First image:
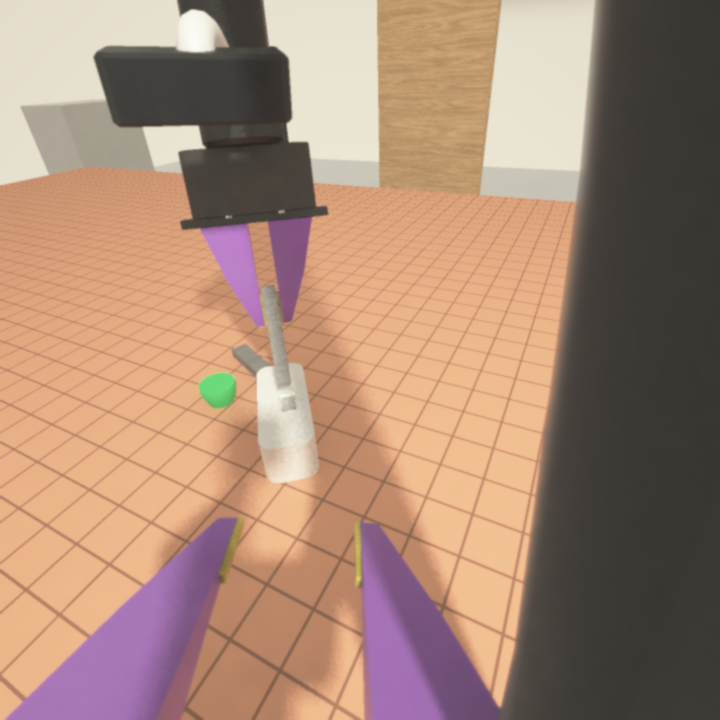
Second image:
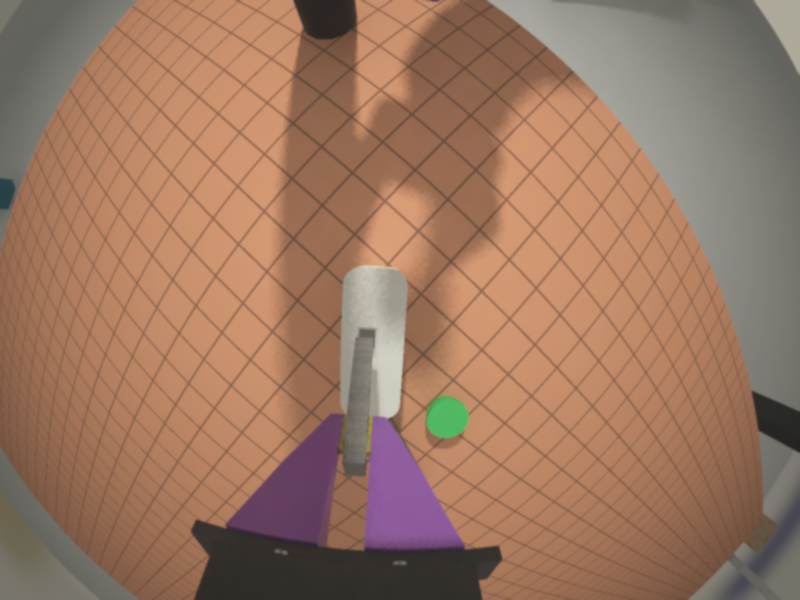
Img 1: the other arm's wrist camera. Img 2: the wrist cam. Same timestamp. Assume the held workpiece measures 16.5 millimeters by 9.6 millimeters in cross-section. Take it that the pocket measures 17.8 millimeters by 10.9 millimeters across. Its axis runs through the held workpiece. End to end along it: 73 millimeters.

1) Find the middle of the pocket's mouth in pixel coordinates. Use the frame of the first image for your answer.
(288, 402)

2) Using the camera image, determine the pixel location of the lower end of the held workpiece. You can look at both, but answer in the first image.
(284, 384)

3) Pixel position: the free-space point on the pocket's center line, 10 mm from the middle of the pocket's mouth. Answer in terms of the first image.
(286, 392)

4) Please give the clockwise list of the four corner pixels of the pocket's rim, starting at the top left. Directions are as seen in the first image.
(280, 396), (294, 393), (296, 408), (281, 410)

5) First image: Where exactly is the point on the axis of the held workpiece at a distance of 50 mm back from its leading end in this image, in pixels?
(273, 318)

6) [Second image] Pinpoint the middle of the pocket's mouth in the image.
(366, 343)

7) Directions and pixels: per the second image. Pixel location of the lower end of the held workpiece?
(364, 346)

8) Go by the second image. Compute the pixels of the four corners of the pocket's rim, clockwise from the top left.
(358, 329), (375, 330), (374, 357), (357, 356)

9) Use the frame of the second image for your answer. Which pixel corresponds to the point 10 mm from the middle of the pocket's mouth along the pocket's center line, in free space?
(365, 348)

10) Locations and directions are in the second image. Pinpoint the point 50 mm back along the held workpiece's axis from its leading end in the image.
(357, 424)

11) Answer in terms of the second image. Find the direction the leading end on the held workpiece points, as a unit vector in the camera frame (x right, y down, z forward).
[-0.01, -0.62, 0.78]

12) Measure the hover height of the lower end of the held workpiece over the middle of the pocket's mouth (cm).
1.99 cm

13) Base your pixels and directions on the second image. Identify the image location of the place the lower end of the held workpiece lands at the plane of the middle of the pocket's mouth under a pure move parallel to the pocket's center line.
(366, 337)

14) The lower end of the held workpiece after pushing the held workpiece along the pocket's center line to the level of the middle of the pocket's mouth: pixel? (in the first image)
(288, 405)

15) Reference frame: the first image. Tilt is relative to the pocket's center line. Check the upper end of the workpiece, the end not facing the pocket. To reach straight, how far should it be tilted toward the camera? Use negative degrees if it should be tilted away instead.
32°

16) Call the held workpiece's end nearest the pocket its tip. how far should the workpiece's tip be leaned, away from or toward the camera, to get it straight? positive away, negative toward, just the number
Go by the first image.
+32°

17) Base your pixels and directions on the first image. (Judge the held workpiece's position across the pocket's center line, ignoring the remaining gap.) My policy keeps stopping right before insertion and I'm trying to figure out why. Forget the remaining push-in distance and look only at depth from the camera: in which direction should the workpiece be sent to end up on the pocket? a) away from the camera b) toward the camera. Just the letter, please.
a

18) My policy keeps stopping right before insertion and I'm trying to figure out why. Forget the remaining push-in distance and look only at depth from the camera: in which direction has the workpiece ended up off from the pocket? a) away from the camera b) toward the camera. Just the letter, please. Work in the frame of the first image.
b
